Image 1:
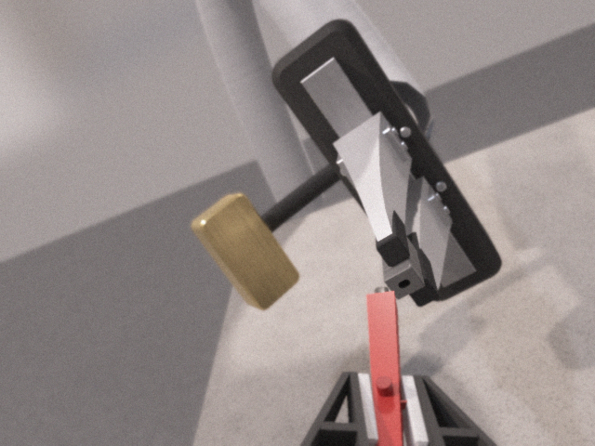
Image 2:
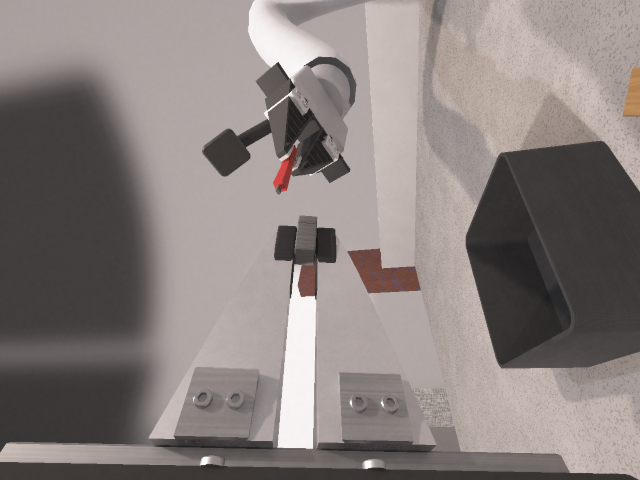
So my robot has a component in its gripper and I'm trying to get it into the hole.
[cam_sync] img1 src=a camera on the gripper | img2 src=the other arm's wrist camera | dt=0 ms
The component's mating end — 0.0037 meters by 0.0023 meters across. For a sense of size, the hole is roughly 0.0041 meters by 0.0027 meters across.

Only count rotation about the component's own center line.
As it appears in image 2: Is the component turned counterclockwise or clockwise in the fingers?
Clockwise

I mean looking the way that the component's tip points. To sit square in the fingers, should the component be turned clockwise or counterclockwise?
Clockwise

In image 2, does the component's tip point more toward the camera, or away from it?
Toward

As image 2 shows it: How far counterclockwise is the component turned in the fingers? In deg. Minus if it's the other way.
-17
